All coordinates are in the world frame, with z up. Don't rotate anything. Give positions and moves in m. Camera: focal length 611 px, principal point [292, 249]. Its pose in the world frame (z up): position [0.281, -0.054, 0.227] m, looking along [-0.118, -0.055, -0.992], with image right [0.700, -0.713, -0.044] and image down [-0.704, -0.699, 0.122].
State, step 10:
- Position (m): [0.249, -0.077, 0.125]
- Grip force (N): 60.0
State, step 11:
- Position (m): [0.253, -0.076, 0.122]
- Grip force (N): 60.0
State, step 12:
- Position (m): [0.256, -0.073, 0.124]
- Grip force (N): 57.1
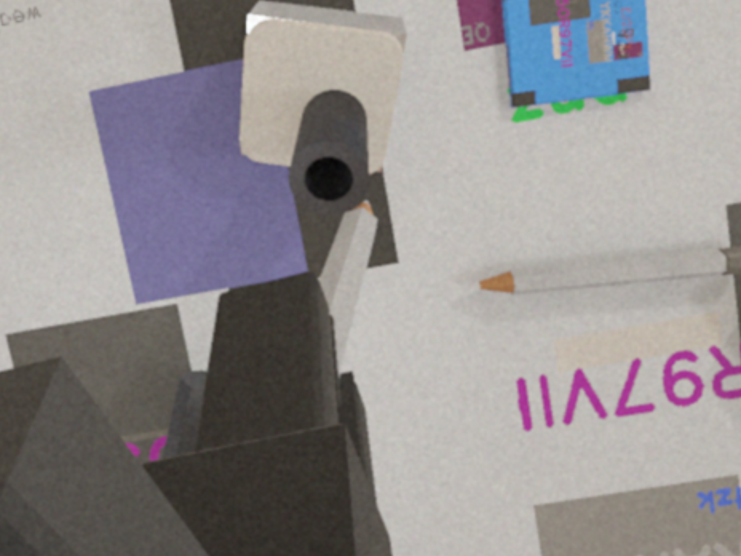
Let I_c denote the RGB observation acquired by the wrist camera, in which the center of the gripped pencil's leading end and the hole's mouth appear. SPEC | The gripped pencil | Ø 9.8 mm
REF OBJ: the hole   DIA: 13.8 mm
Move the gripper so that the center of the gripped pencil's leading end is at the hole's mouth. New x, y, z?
[0.253, -0.061, 0.126]

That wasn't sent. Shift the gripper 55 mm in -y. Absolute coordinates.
[0.256, -0.128, 0.124]
